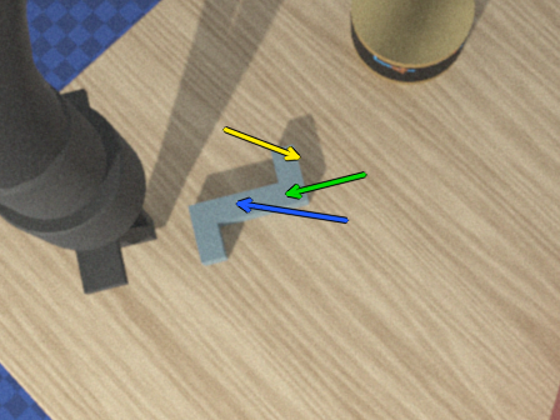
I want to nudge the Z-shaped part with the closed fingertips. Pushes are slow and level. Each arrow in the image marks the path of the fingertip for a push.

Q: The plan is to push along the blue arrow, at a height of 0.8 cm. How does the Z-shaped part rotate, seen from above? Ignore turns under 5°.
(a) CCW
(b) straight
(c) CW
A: a
